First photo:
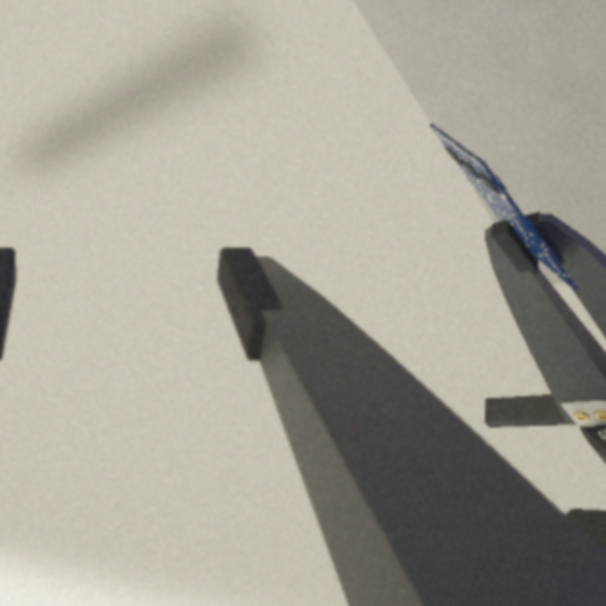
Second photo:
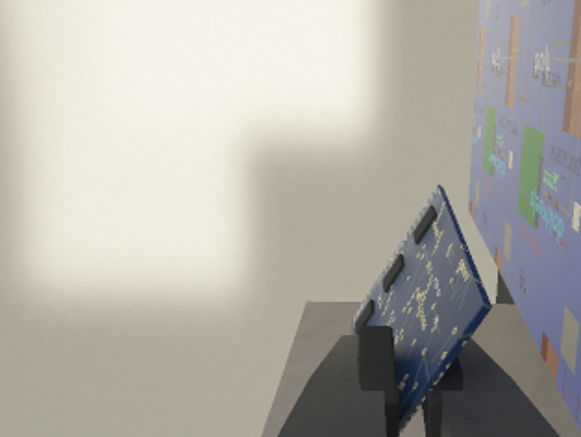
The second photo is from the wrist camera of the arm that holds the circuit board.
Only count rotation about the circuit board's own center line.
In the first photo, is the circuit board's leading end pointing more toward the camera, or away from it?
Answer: Toward
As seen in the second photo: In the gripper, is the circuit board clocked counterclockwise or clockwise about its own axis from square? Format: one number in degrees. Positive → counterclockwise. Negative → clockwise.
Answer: -30
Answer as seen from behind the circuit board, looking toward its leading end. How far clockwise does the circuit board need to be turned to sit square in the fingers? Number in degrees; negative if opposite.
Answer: -30
